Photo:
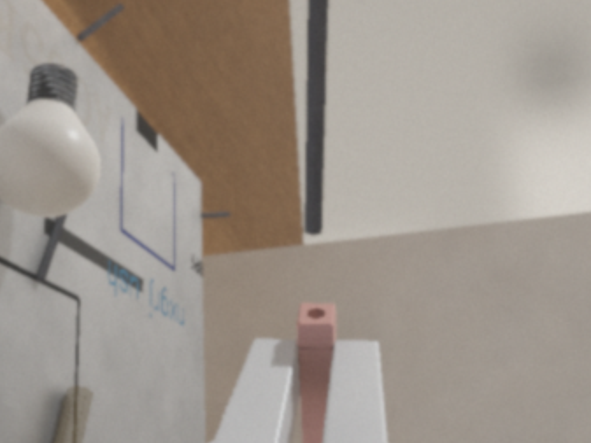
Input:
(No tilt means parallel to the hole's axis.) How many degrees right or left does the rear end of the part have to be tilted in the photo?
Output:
3° left.

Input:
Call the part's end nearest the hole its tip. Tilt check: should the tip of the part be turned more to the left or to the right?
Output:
right

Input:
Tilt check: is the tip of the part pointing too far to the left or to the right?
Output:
left
